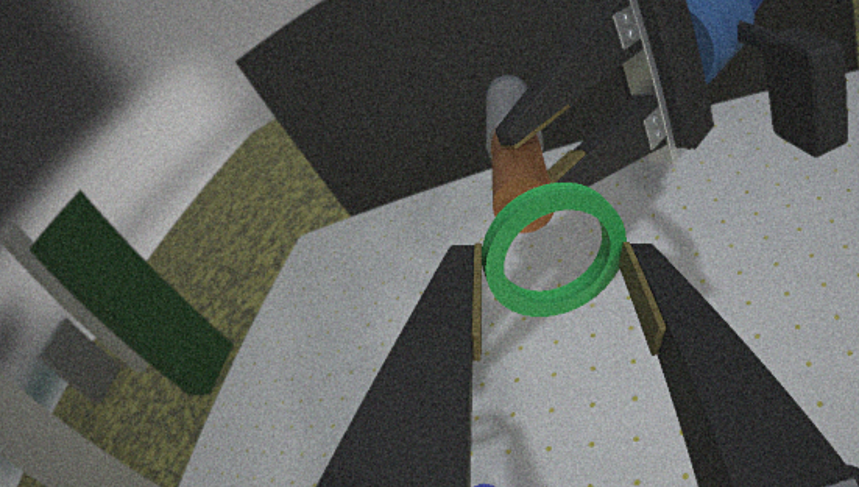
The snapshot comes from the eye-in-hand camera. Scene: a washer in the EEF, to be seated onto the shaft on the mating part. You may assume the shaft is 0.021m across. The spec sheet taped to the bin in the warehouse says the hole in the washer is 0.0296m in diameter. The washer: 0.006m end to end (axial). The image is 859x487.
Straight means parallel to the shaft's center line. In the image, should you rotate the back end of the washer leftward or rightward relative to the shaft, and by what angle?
Leftward, 12°

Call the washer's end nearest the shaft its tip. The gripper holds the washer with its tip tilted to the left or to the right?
The tip is tilted to the left.

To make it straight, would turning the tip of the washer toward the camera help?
No

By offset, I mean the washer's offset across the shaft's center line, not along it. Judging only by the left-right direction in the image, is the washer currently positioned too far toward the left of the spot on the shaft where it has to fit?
No

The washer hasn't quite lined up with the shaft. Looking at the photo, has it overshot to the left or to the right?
It has overshot to the right.

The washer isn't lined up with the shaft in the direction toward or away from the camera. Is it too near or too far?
Too near

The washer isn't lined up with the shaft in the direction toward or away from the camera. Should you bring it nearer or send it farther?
Farther

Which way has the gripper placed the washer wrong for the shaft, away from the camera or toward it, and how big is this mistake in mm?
Toward the camera, 4.1 mm.
